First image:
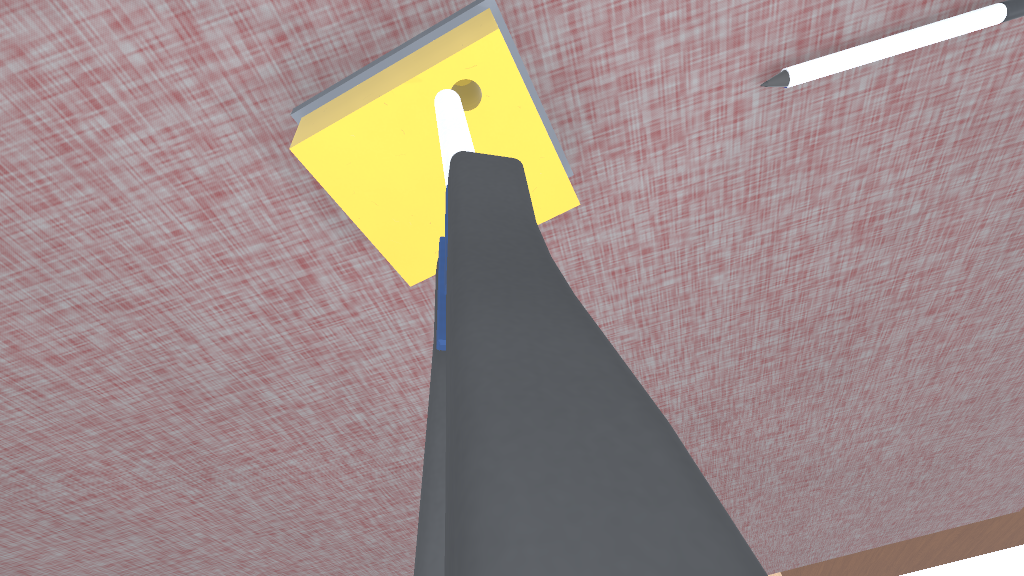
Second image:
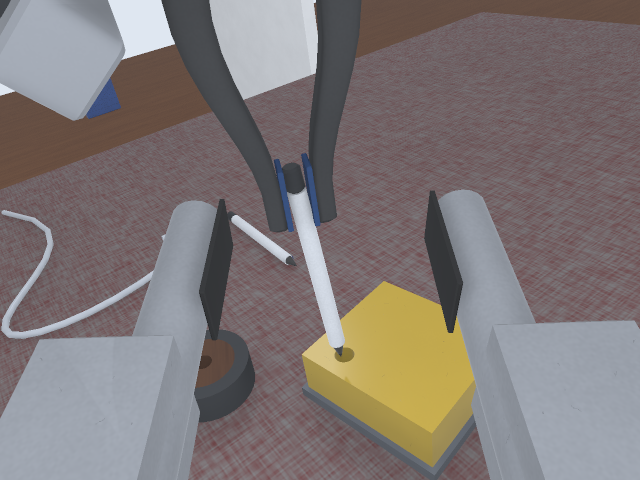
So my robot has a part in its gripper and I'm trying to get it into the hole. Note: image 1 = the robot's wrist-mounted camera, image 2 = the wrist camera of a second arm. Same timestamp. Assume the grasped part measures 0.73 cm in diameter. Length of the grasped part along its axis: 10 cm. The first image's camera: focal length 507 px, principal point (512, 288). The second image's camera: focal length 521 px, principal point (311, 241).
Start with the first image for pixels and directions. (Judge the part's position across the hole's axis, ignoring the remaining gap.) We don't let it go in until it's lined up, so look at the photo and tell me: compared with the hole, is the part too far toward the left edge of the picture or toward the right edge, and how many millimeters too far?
Toward the left edge, 6 mm

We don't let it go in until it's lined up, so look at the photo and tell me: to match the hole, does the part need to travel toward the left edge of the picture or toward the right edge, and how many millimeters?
Toward the right edge, 6 mm

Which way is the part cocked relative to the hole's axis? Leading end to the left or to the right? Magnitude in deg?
left, 1 degree

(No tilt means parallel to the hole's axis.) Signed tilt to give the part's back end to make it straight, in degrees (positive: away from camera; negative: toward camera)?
+4°

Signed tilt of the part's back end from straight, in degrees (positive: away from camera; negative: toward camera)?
-4°

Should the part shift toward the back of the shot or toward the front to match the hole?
Toward the back
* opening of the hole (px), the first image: (466, 95)
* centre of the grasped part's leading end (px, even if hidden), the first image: (445, 92)
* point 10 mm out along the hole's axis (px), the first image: (468, 108)
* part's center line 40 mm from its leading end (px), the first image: (456, 144)
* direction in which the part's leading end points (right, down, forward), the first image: [-0.16, -0.60, 0.78]
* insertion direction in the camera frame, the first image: [-0.15, -0.66, 0.74]
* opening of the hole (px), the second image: (344, 354)
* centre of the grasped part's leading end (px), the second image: (340, 355)
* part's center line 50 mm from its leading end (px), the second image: (318, 273)
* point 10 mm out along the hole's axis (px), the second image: (342, 339)
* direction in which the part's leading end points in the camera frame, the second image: [0.21, 0.80, 0.56]
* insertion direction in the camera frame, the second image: [0.14, 0.82, 0.56]
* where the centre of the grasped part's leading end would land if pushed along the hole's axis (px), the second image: (342, 366)
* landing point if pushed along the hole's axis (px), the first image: (444, 83)

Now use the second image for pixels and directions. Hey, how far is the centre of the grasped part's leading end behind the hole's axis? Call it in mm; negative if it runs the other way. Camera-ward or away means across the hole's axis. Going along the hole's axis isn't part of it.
-7

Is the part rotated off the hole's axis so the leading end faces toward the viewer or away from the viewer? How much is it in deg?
0 degrees
